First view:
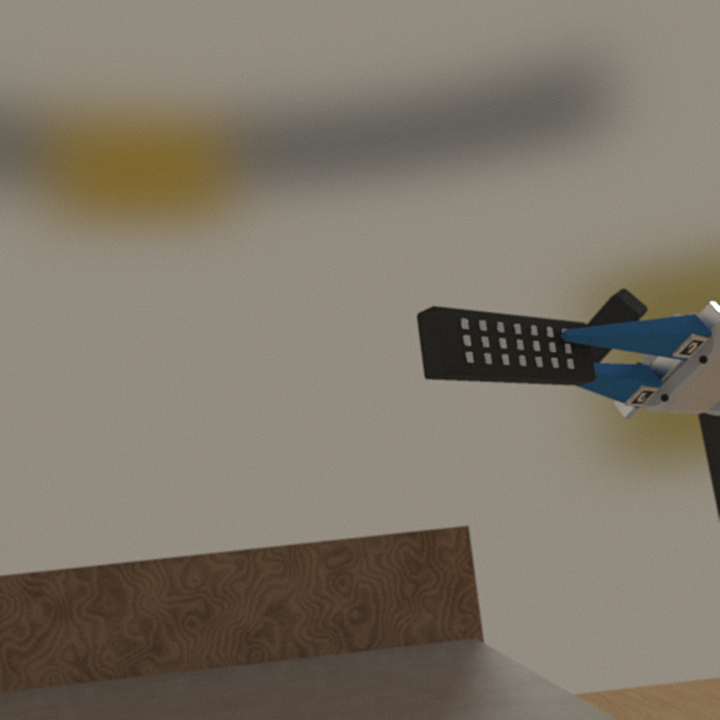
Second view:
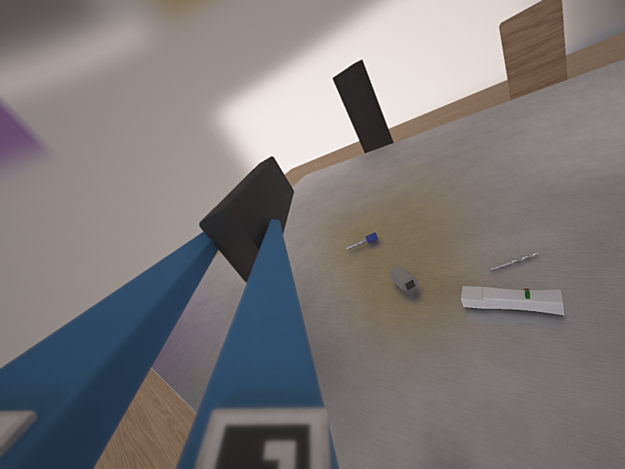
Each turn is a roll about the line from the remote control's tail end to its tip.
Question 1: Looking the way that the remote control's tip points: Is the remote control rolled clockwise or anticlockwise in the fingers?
anticlockwise
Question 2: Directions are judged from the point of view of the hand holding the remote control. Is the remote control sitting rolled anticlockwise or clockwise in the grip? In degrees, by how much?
30° anticlockwise
